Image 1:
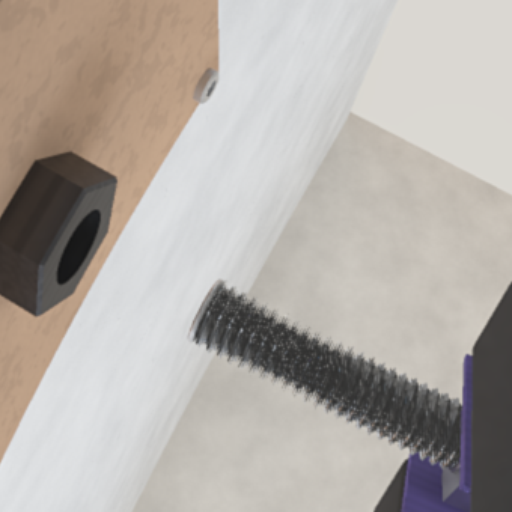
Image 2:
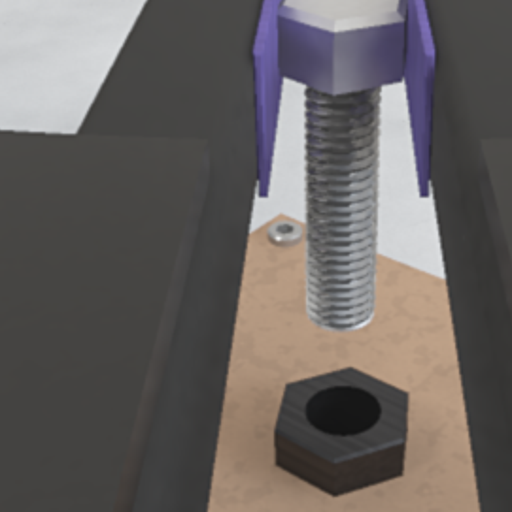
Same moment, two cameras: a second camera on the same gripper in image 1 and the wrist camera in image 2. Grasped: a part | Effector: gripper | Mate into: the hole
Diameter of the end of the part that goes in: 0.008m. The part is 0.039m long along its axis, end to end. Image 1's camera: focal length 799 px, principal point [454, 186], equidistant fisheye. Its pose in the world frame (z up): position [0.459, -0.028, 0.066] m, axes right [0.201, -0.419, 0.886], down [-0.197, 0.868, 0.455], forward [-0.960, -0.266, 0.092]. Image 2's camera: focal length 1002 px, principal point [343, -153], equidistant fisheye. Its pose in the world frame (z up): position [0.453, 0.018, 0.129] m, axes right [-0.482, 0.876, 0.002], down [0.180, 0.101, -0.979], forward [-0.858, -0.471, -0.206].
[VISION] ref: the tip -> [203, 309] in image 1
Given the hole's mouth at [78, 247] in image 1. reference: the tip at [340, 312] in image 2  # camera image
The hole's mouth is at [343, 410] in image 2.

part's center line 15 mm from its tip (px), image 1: [327, 374]
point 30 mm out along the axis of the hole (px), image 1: [322, 376]
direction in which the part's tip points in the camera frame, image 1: [-0.88, -0.46, -0.09]
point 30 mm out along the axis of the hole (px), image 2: [343, 212]
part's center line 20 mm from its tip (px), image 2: [341, 167]
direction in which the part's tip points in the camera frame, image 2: [-0.01, 0.98, 0.21]
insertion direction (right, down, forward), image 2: [0.00, 0.98, 0.21]
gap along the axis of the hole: 15 mm
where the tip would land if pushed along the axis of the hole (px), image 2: [340, 406]
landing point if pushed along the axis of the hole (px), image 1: [82, 242]
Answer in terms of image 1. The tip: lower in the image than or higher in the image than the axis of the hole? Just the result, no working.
higher
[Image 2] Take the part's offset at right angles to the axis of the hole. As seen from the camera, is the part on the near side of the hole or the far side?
far
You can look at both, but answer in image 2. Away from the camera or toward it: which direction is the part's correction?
Toward the camera.
